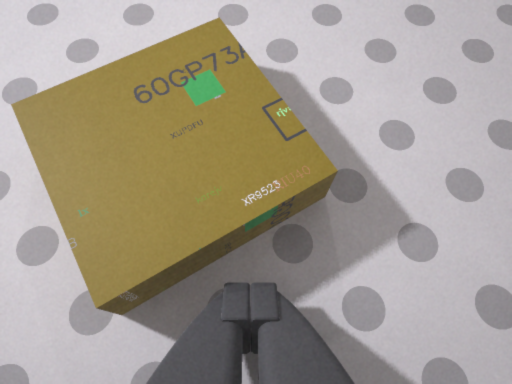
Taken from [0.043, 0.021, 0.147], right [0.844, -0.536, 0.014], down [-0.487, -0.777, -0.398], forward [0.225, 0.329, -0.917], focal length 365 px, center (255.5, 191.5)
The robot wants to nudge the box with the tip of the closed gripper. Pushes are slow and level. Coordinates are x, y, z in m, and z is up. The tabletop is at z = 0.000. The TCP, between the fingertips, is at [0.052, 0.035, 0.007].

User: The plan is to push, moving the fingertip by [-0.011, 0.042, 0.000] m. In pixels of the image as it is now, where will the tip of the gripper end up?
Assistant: [170, 223]

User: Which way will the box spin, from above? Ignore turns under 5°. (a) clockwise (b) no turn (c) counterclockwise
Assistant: a

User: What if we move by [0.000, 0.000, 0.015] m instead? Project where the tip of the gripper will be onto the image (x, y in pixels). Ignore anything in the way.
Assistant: [250, 293]

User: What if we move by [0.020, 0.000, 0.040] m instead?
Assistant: [311, 241]

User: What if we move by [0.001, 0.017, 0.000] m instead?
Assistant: [229, 258]
